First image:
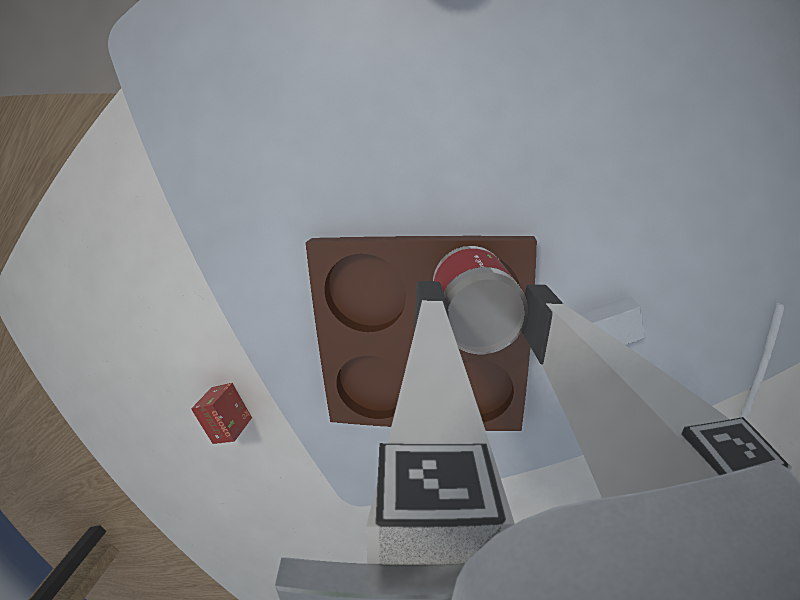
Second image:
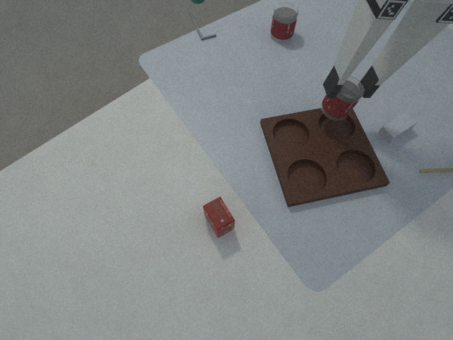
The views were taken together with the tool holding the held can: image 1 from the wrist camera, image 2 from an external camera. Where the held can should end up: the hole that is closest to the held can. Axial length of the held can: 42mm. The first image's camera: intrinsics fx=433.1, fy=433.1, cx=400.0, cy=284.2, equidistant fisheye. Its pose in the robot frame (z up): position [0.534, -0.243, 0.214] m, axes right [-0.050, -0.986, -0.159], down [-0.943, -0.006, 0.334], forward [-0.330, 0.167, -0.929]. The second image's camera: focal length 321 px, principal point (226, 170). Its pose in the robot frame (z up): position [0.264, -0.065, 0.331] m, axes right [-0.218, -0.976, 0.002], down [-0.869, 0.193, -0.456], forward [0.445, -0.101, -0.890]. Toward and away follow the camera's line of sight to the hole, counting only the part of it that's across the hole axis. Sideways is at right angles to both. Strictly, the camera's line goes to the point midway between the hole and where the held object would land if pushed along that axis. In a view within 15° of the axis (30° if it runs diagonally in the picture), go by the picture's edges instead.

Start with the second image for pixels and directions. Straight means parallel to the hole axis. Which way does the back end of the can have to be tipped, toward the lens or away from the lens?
Toward the lens
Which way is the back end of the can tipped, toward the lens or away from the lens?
Away from the lens
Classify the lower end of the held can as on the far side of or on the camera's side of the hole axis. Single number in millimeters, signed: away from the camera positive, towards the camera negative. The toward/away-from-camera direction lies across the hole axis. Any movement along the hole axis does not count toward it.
6.6
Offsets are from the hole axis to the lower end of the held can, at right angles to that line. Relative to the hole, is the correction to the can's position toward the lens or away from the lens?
Toward the lens
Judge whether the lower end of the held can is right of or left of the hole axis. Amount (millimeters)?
left, 11.5 mm
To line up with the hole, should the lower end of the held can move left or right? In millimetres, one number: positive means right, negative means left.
11.5
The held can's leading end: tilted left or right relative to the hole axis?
left
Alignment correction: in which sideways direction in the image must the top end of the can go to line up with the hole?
Left
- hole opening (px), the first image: (477, 295)
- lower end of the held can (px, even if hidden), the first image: (468, 280)
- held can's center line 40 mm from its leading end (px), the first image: (485, 315)
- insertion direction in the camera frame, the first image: [0.16, -0.33, 0.93]
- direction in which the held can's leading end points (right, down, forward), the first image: [-0.01, -0.34, 0.94]
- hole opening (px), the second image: (336, 124)
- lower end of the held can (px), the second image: (333, 110)
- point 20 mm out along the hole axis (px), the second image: (342, 114)
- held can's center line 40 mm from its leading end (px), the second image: (349, 86)
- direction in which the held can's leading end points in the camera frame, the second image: [-0.17, 0.47, 0.86]
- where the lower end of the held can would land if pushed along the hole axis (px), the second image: (329, 117)
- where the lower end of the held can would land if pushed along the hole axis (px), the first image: (469, 271)
